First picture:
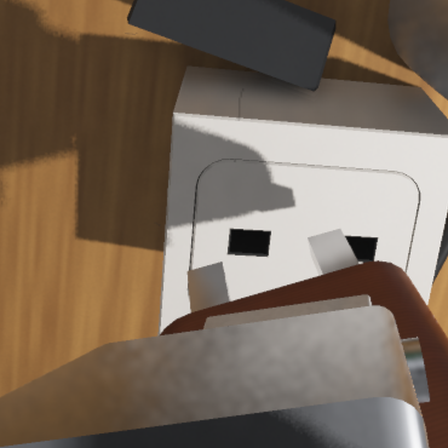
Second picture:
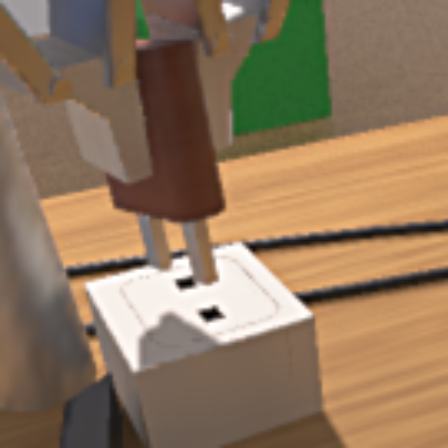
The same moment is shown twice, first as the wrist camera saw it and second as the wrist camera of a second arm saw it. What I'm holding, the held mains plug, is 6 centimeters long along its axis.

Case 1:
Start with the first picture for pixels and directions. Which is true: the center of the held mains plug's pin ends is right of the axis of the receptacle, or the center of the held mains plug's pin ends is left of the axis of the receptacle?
left

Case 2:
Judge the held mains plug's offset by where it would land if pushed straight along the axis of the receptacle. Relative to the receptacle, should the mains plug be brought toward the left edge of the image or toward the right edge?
It should be brought toward the right edge.

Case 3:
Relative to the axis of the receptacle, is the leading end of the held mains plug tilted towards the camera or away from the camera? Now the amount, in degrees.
1.2° towards

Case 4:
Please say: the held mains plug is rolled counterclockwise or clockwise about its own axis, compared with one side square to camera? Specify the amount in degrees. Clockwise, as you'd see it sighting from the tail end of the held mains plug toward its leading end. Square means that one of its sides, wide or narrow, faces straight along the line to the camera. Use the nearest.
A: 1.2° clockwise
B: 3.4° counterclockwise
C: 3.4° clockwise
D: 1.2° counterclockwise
C

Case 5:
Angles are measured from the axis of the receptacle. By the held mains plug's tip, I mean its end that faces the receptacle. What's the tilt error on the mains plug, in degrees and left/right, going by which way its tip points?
7.6° left

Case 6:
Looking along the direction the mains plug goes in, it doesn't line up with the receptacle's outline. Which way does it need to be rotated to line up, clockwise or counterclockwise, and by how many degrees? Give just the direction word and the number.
clockwise 16.9

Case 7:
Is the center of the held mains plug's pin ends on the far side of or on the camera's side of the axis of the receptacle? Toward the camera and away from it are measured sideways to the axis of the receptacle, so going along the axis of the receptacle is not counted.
camera's side

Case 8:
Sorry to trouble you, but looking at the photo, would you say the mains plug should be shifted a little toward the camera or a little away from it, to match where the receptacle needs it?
away

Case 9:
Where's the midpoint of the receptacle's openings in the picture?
[303, 246]

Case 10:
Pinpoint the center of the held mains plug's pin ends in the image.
[266, 257]

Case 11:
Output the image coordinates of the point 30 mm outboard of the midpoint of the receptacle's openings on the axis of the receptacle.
[320, 349]

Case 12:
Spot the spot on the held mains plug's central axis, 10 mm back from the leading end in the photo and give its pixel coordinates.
[276, 290]

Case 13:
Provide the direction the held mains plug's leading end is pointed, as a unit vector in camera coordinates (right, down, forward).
[-0.22, -0.30, 0.93]

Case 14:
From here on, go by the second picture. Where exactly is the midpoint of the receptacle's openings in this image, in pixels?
[198, 298]

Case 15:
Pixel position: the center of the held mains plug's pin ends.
[183, 275]

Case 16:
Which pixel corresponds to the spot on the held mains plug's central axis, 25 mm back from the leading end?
[163, 185]

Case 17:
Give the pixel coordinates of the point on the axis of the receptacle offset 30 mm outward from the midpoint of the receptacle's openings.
[180, 200]

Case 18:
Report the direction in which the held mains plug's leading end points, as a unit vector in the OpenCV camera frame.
[0.13, 0.90, 0.41]

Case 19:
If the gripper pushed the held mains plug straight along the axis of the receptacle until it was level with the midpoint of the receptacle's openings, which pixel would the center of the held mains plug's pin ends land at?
[190, 315]

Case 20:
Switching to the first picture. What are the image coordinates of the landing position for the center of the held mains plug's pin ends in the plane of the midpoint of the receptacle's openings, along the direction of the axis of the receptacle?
[264, 221]
